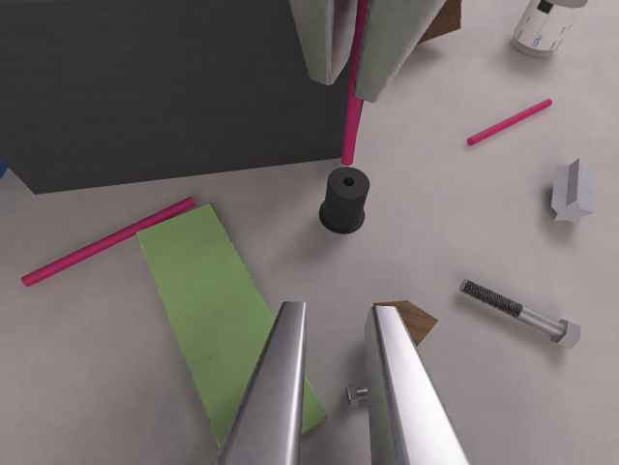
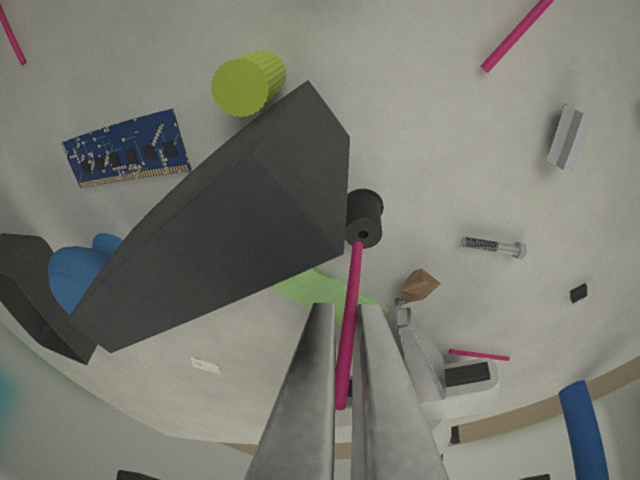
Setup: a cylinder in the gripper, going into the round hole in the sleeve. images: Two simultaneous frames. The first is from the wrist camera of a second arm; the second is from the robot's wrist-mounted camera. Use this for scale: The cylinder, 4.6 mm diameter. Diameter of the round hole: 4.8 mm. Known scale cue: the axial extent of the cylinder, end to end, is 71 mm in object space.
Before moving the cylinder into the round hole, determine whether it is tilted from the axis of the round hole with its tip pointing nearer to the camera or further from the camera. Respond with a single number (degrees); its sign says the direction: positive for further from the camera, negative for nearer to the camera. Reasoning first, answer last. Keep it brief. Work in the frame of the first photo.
If it were straight, the cylinder would be seen about 45° from end-on
It's seen about 47° from end-on
Its rear end leans 47 - 45 = 2° further from the camera, so its tip points nearer to the camera
So: -2
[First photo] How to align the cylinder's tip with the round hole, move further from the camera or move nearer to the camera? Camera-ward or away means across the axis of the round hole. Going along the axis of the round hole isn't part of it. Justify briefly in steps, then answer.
The first photo: tip at (347,161), round hole at (348,181)
The second photo: tip at (357,245), round hole at (363,234)
Let g be the gap along the axis, d the offset away from the first photo's camera, and s the offset to the right in the first photo
s ≈ -2.3 mm
In the first photo it looks 7.5 mm out along the axis: 0.67 g + 0.74 d + 0.01 s = 7.5
In the second photo it looks 4.7 mm out along the axis: 0.62 g - 0.78 d - 0.08 s = 4.7
Solving: g = 9.4 mm, d = 1.7 mm
So: nearer
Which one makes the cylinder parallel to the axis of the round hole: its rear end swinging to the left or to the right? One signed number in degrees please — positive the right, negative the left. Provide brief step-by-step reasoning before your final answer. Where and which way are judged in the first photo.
Tip at (347,161)
50 mm back along its center line: (363,27)
If it were straight, that would be at (373,30)
The difference has a component of 10.2 px to the left
At about 3.67 px/mm, that's 10.2 / 3.67 = 2.8 mm
Its rear end leans asin(2.8 / 50) = 3° that way, so its tip points to the right
So: 3
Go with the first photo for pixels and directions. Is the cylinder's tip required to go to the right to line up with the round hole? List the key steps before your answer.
Tip at (347,161), round hole at (348,181)
Gap along the axis ≈ 9.3 mm
Pushed straight in, it lands at (344,177)
Its miss has a component of 5.5 px to the left
Scale that way ≈ 2.41 px/mm
Offset = 5.5 / 2.41 = 2.3 mm
So: yes
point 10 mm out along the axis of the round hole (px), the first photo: (352,164)
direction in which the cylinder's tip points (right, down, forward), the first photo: [0.00, 0.57, 0.82]
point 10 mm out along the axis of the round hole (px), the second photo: (363,249)
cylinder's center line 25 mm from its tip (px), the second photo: (353,288)
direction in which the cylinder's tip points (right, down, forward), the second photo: [0.16, -0.62, 0.77]
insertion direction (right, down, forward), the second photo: [0.10, -0.63, 0.77]
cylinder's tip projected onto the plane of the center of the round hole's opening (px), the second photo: (357,232)
